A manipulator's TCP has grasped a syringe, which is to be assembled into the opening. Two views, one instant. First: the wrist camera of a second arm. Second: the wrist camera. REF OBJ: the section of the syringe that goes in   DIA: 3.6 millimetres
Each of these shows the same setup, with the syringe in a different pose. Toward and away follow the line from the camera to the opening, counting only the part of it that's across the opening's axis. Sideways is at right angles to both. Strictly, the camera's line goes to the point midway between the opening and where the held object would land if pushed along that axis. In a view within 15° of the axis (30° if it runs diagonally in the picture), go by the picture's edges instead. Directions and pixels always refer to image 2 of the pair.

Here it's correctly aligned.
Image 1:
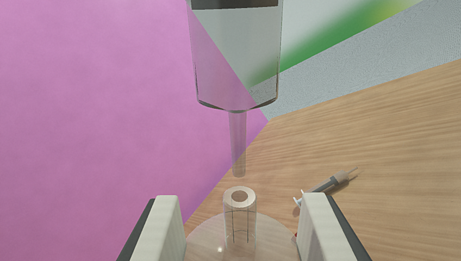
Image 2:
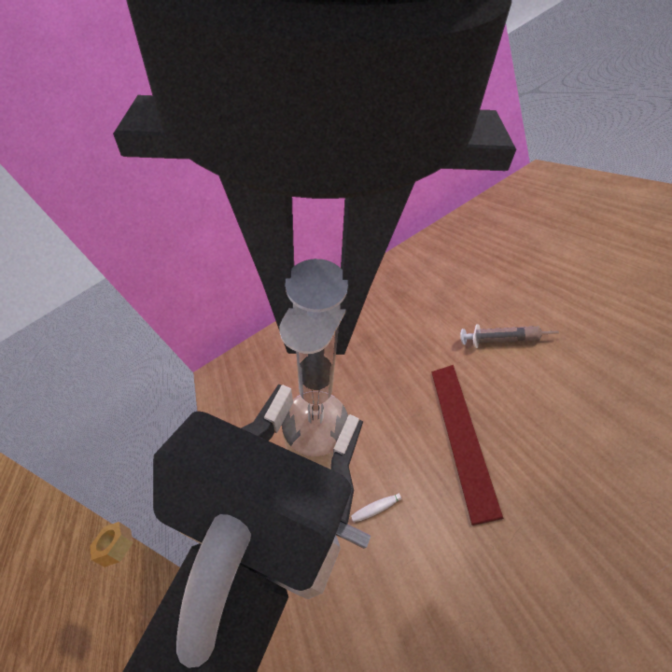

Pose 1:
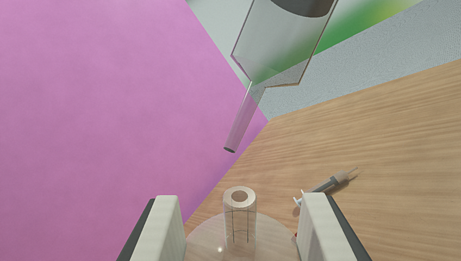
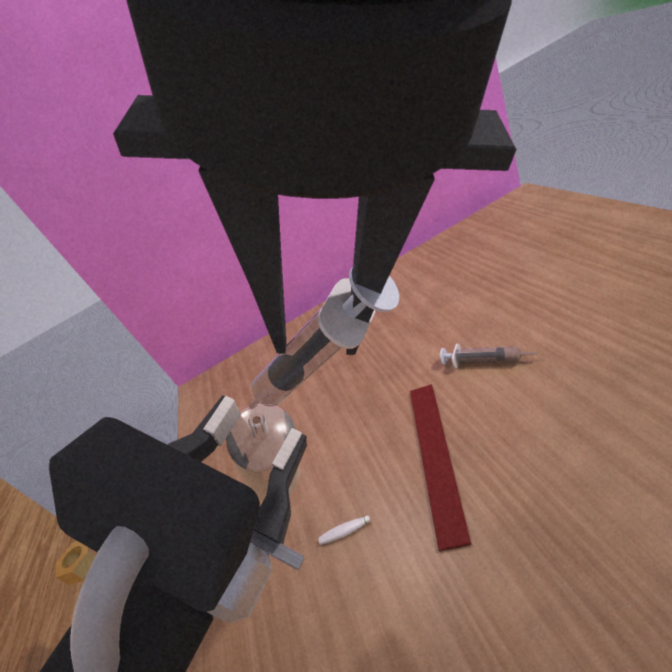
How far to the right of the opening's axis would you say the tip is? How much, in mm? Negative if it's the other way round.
0
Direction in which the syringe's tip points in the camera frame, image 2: [-0.53, 0.50, 0.68]

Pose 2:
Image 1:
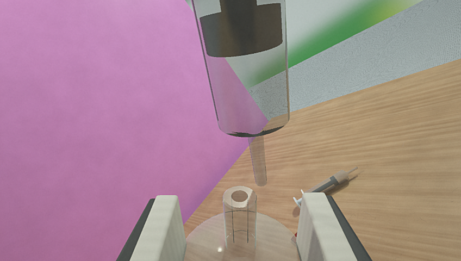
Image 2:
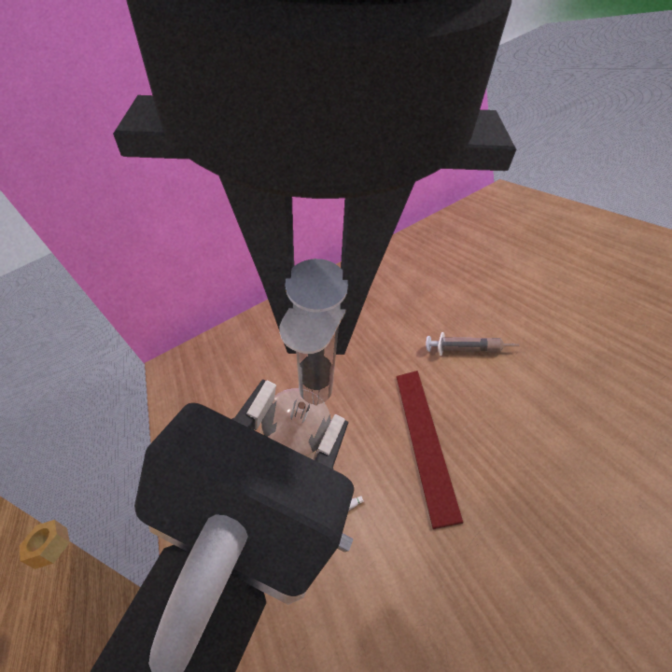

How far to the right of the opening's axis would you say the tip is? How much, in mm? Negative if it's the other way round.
6

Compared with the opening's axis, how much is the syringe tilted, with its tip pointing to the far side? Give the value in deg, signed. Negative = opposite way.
2
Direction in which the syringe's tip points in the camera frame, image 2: [-0.04, 0.49, 0.87]

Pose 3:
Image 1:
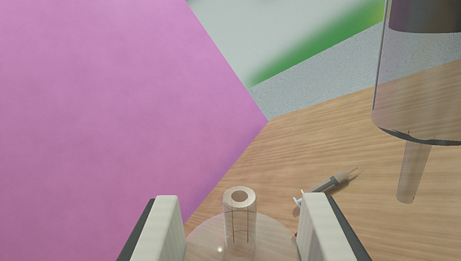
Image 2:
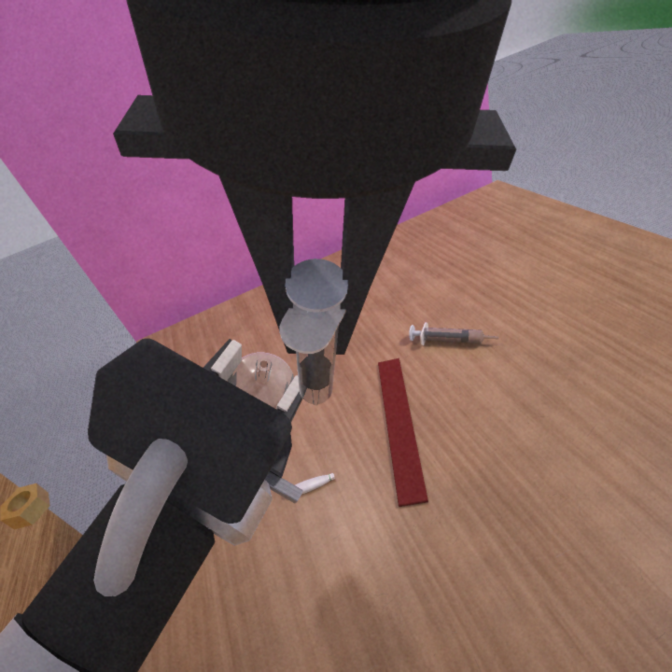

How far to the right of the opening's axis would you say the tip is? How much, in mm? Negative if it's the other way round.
30
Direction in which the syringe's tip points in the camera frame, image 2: [-0.04, 0.49, 0.87]
